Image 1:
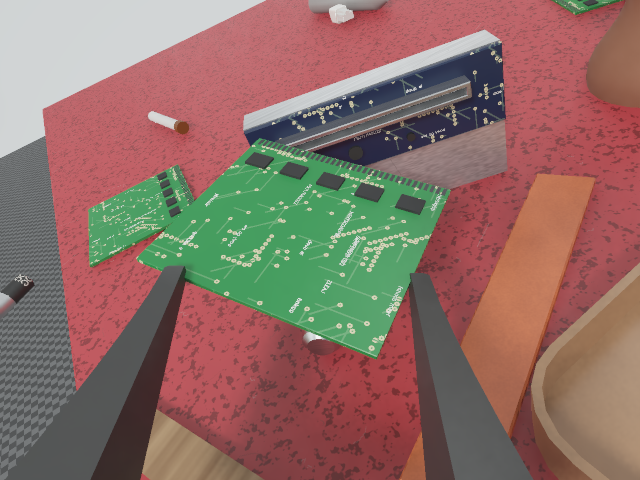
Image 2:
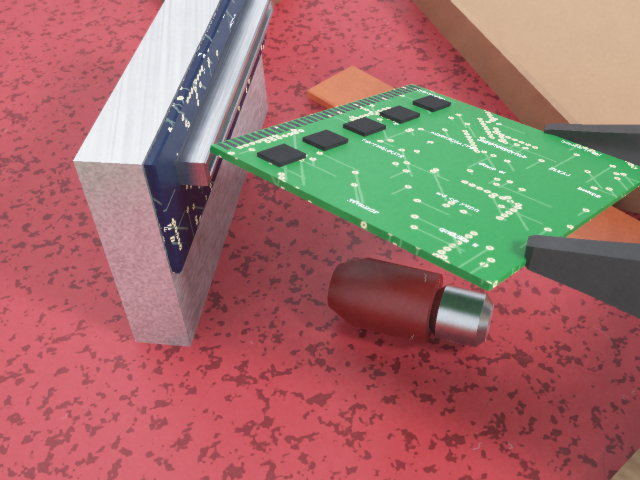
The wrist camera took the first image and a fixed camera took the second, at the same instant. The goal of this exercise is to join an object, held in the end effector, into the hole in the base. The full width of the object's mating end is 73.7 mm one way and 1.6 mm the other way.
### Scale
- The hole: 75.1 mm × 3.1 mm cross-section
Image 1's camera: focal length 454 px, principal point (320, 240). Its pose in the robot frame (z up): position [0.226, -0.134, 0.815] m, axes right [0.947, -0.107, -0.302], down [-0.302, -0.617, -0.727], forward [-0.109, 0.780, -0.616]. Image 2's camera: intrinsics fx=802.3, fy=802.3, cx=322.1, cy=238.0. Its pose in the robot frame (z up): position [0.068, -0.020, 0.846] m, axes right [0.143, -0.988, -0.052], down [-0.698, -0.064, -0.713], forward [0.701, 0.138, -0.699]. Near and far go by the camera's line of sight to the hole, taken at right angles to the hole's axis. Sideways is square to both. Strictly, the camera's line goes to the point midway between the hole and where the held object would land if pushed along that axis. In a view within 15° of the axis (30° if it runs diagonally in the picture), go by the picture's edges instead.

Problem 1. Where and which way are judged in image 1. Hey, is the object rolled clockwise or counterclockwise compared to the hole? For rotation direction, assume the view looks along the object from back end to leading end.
Clockwise

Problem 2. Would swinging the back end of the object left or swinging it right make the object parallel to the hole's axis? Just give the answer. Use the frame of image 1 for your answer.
Right

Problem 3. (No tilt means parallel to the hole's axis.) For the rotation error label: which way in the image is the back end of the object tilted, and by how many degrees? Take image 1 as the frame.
Left, 32.2°
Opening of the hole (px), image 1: (372, 123)
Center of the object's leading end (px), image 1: (348, 163)
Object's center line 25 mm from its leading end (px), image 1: (317, 205)
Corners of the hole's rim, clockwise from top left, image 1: (281, 151), (466, 87), (466, 95), (284, 157)
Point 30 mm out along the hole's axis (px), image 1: (390, 160)
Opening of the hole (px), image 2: (244, 76)
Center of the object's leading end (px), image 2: (323, 113)
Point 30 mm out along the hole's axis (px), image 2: (360, 80)
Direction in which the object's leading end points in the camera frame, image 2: [-0.75, -0.40, 0.53]
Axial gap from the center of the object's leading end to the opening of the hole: 22.5 mm
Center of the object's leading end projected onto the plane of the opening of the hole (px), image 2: (233, 109)
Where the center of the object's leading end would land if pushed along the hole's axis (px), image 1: (339, 136)
